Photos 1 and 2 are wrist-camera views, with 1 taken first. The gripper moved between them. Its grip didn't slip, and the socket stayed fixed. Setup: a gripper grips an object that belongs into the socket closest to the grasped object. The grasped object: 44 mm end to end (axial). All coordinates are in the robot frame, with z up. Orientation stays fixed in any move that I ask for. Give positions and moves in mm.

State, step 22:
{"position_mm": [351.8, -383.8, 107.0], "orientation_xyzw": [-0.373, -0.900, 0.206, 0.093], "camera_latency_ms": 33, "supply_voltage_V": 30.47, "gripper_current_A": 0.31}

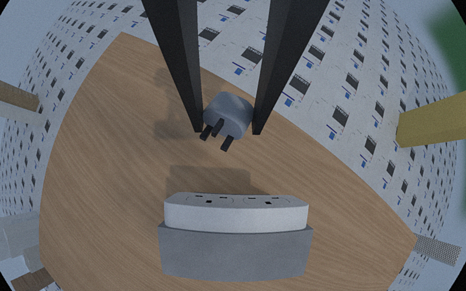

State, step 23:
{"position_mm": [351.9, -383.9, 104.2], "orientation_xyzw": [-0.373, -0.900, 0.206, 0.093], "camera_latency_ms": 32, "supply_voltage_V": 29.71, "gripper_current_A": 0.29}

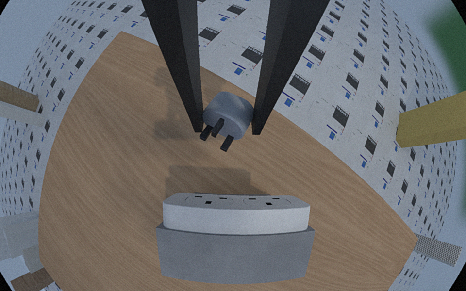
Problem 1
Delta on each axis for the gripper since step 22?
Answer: [0.1, -0.1, -2.8]
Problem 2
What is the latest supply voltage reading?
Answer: 29.71 V
